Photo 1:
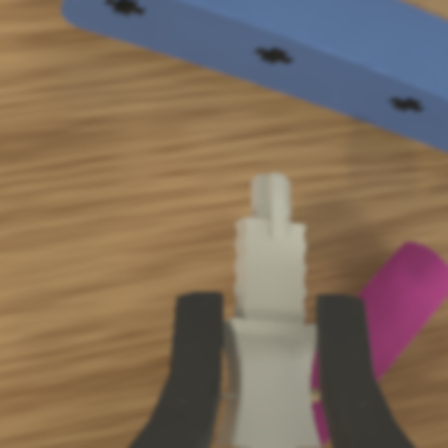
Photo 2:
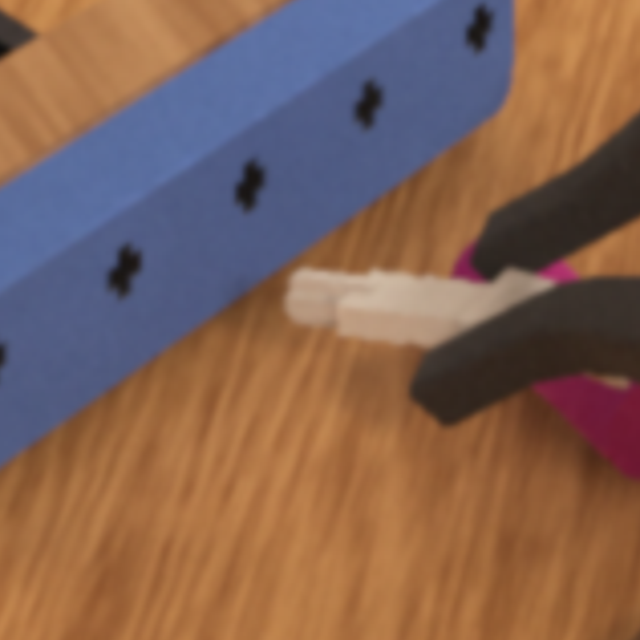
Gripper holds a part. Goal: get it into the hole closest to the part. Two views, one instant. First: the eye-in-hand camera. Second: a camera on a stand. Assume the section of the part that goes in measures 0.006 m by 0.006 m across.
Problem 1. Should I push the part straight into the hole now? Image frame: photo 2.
Not yet. Swing the part's back end 9° down in the image and 5° closer to the camera, pivoting on its leading end. Roll it 2° counterclockwise, as seen from its back end. Shift the part 3.0 mm down in the image and 2.0 mm closer to the camera. Then push it straight in.
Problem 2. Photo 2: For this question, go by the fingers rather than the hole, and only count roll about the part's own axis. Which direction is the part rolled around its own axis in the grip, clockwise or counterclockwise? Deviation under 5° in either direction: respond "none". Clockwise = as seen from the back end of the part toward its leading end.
Clockwise
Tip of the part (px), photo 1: (270, 177)
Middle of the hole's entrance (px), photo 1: (273, 55)
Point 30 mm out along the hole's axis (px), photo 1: (241, 217)
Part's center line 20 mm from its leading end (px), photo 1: (270, 295)
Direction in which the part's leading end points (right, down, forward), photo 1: [0.02, -0.99, 0.17]
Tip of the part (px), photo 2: (294, 295)
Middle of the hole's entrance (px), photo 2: (124, 271)
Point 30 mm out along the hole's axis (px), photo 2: (334, 334)
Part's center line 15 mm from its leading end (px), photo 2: (410, 309)
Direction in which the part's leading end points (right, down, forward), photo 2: [-0.94, -0.06, 0.35]
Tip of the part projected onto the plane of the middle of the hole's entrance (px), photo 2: (139, 249)
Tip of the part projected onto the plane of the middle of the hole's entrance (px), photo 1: (293, 59)
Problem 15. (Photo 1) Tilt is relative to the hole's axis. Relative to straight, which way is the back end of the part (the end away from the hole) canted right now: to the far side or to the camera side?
Camera side
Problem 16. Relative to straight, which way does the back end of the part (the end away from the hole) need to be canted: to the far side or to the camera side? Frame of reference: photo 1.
Far side
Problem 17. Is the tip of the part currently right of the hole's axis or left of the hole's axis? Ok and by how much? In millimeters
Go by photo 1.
3.6 mm right
